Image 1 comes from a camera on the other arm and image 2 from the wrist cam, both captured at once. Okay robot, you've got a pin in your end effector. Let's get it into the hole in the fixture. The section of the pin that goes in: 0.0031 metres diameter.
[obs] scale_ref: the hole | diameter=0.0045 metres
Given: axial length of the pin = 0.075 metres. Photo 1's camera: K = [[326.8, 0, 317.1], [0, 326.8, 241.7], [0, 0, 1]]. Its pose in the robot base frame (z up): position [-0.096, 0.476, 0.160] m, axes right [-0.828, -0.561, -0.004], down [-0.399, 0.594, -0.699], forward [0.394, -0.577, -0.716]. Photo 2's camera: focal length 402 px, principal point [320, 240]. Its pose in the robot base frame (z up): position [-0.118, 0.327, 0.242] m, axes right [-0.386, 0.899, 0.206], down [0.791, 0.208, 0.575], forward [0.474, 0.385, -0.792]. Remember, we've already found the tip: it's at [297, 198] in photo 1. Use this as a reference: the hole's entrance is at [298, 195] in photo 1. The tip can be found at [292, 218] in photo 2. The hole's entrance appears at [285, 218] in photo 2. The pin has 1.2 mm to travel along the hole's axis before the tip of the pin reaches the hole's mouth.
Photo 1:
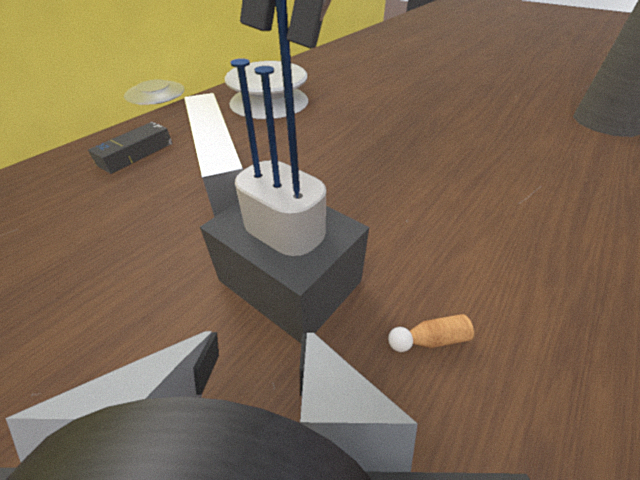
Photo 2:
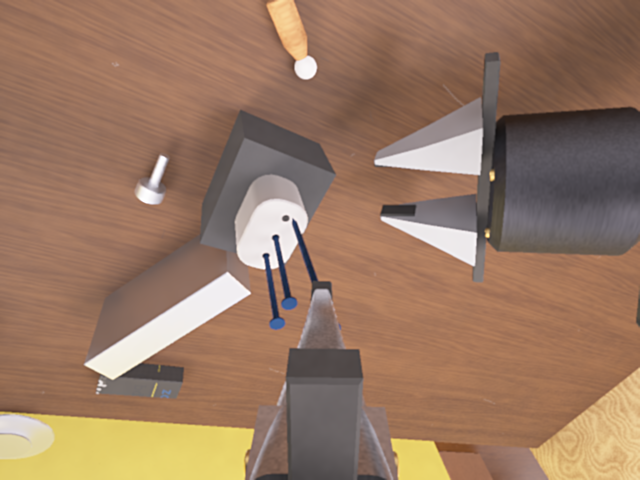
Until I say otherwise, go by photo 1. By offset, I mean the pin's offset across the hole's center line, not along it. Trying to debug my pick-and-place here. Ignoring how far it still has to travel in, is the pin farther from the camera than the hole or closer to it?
Closer
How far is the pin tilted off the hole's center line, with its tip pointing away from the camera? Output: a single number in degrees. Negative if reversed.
+1.8
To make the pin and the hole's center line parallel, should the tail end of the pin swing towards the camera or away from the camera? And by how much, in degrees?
Away, 1.8°
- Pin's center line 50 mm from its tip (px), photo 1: [287, 74]
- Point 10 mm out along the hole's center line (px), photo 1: [296, 176]
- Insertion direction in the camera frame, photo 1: [0.00, 0.70, 0.72]
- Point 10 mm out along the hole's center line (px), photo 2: [288, 229]
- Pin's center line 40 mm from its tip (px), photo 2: [310, 268]
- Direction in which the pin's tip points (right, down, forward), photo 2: [-0.24, -0.58, 0.78]
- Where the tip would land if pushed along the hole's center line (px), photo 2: [292, 216]
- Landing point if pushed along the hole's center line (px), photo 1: [297, 200]
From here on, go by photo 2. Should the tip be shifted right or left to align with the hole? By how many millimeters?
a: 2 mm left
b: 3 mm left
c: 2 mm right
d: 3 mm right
b
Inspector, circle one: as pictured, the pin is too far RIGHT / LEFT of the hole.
Right
